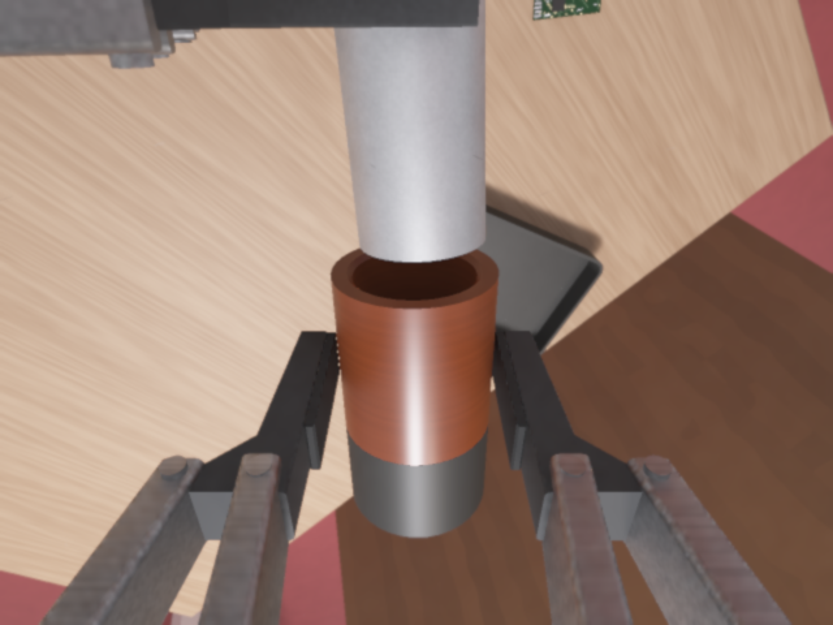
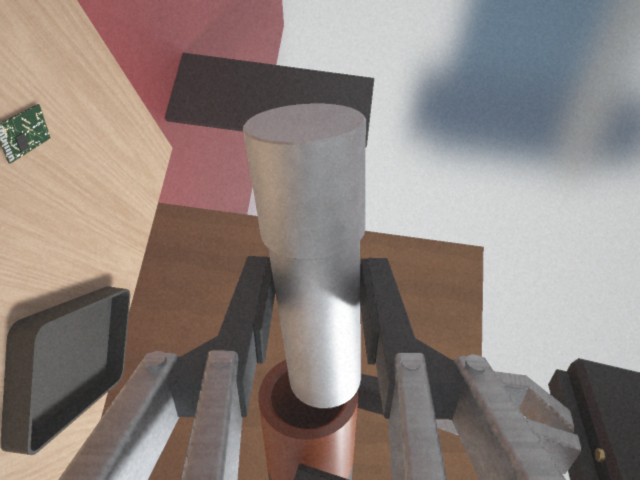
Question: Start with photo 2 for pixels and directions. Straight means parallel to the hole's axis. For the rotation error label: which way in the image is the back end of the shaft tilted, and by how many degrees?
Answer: Left, 3°
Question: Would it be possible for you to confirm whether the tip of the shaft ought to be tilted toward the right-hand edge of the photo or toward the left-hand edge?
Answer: It ought to be tilted toward the left-hand edge.
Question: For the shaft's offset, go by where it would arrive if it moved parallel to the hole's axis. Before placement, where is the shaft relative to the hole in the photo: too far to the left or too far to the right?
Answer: It's too far to the right.
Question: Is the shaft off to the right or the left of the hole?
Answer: It's off to the right.
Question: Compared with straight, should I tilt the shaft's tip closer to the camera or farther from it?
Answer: Closer to the camera.
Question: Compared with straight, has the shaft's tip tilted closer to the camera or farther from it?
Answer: Farther from the camera.
